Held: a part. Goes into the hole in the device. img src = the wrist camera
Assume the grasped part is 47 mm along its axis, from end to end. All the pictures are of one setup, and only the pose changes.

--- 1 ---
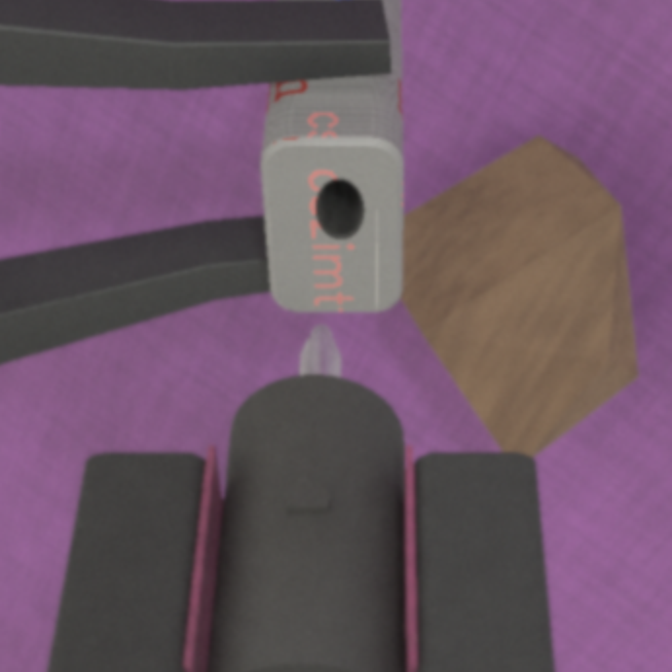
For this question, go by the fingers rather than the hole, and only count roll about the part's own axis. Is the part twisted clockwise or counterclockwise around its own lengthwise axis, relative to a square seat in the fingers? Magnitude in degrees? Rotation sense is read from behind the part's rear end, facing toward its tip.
0.0°

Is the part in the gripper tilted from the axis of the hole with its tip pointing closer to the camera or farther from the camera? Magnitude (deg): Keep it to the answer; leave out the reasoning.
1.6° closer

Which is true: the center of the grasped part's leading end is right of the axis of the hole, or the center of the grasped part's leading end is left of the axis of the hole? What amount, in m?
0.0015 m left

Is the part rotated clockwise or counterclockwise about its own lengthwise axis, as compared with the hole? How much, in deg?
0.0°

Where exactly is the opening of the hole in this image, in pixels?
(339,209)

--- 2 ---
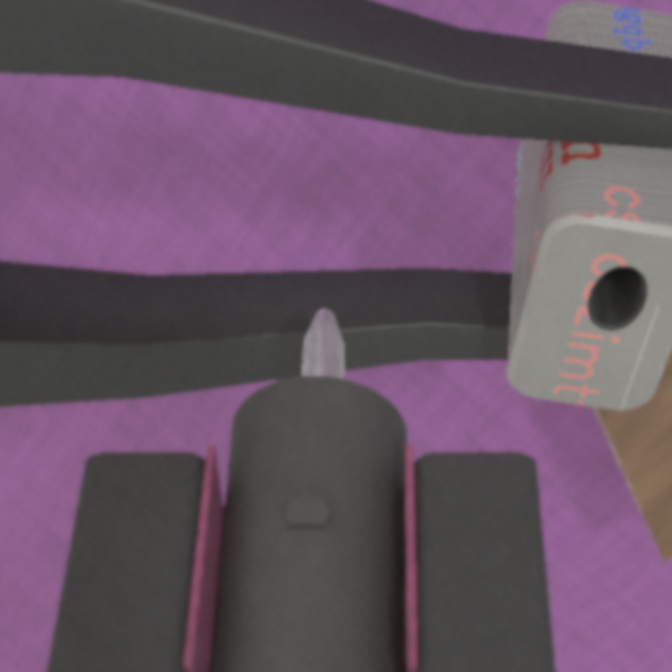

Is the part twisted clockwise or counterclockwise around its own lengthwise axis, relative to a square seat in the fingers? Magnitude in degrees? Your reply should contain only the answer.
0.3° counterclockwise

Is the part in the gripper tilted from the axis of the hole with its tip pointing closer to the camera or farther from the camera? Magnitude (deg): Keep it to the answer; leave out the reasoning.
6.8° closer

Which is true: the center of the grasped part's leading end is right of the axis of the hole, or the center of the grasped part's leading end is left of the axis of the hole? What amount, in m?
0.0307 m left

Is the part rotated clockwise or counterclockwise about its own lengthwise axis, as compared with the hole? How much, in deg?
6.7° counterclockwise

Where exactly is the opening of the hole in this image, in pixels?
(617,299)

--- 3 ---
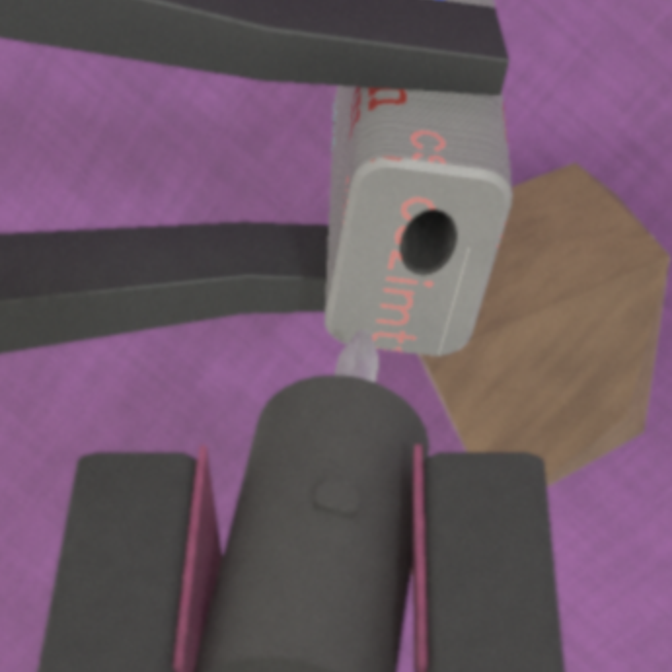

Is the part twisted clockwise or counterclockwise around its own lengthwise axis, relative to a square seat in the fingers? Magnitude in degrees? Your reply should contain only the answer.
11.8° clockwise

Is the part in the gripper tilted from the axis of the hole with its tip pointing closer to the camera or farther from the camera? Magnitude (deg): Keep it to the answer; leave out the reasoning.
1.1° farther

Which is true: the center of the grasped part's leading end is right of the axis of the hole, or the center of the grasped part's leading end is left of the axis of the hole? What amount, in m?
0.0072 m left

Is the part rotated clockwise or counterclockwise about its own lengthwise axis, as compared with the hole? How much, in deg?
2.0° clockwise

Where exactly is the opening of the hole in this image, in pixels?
(428,242)

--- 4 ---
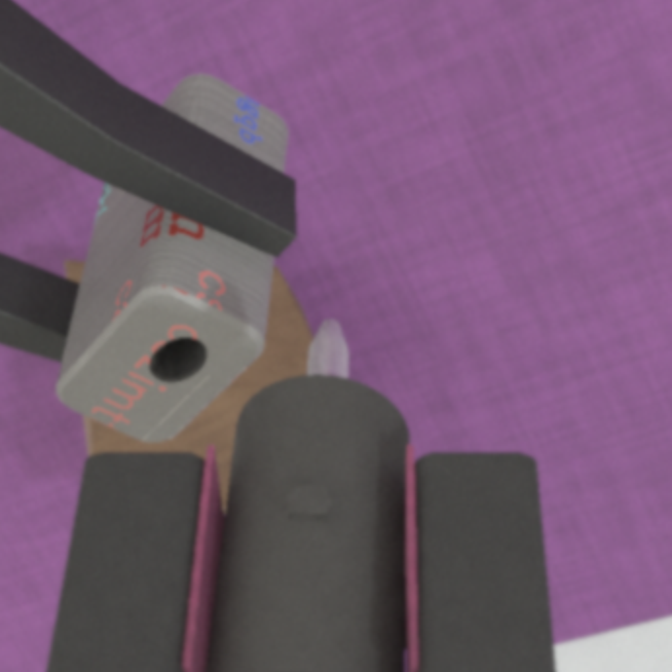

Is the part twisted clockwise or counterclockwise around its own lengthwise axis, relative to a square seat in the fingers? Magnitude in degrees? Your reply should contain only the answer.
0.0°

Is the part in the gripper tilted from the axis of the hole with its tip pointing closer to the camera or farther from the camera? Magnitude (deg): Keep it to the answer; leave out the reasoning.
0.0°

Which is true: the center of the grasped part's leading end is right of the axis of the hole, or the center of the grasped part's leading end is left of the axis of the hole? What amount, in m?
0.0168 m right

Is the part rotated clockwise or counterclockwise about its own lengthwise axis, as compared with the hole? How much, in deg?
37.4° counterclockwise

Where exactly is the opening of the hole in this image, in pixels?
(178,360)

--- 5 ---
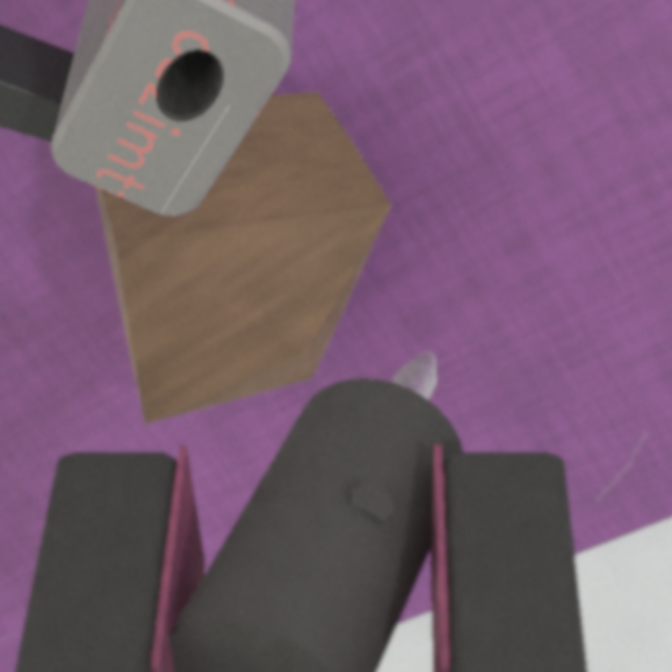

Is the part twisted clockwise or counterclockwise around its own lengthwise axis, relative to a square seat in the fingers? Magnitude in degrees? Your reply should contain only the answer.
28.2° clockwise

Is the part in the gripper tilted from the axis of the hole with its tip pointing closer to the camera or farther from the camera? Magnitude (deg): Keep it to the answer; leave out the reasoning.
4.7° farther

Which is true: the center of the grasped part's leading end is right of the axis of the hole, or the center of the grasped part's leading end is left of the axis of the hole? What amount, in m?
0.0260 m right

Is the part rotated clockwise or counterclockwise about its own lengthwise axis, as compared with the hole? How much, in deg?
4.4° counterclockwise

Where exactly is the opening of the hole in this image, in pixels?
(189,86)

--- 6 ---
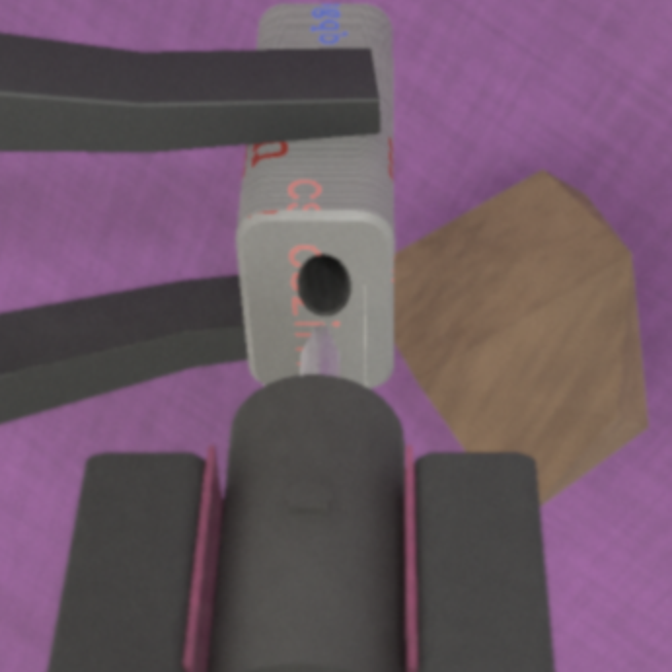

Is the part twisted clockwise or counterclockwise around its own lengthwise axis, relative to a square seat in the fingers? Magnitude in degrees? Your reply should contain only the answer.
0.0°

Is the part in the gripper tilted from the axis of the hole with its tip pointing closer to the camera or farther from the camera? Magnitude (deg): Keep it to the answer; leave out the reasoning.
0.0°

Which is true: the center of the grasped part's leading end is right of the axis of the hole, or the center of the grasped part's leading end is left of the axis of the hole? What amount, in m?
0.0000 m

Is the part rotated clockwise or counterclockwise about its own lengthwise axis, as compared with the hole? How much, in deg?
0.0°

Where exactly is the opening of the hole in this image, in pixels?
(324,285)

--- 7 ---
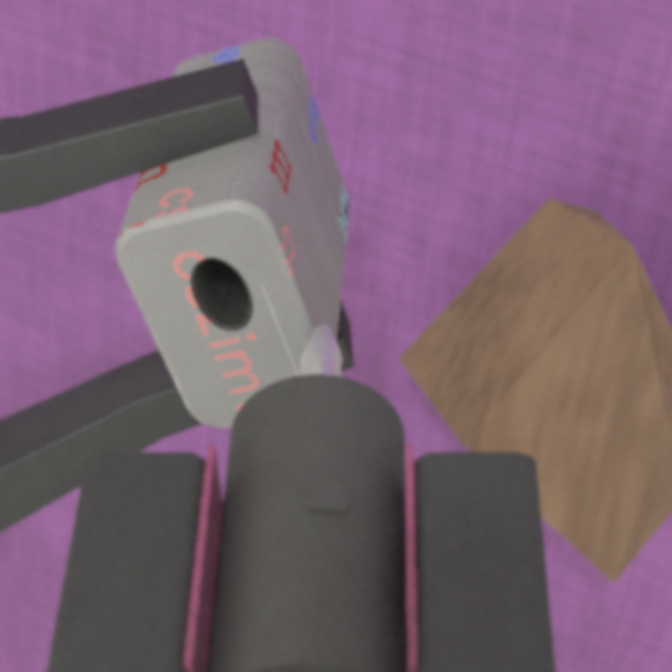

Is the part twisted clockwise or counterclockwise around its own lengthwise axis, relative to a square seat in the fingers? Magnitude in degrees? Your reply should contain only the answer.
9.1° clockwise

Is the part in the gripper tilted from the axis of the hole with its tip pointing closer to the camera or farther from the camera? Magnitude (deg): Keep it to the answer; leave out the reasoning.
9.3° closer

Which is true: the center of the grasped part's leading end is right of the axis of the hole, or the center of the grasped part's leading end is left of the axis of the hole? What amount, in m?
0.0112 m right

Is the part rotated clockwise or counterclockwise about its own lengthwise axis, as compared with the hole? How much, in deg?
25.3° clockwise

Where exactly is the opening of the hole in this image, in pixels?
(221,294)

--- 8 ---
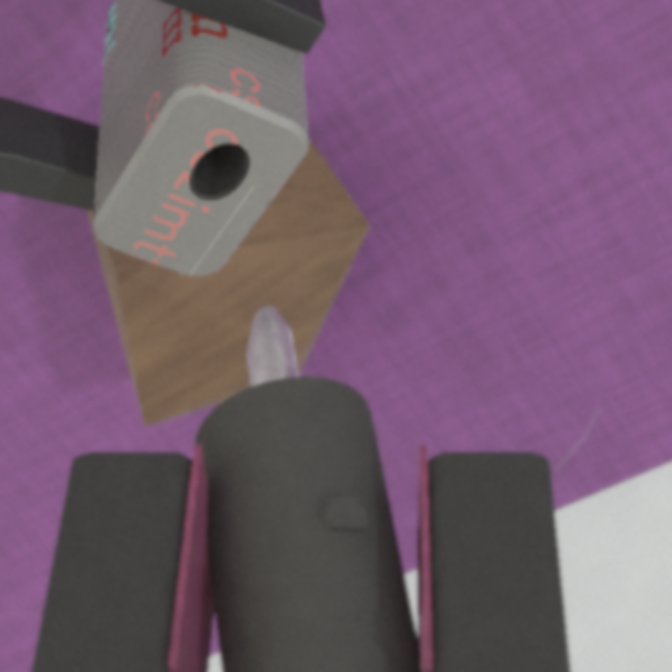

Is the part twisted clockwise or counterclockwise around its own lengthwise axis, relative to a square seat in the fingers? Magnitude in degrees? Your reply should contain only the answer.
22.4° clockwise

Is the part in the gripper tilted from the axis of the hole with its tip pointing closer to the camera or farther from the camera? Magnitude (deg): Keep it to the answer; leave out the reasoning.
4.5° closer

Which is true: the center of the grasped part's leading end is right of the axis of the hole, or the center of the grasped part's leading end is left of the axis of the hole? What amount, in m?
0.0046 m right

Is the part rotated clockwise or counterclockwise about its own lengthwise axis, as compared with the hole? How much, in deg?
10.7° counterclockwise

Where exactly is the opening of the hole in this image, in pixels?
(219,172)
